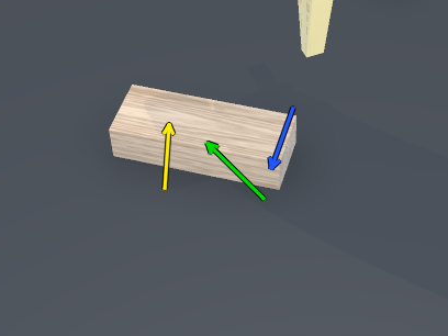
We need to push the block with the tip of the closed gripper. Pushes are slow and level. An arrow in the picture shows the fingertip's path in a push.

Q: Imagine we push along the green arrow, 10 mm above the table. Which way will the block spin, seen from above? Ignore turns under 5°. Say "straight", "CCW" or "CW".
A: CCW
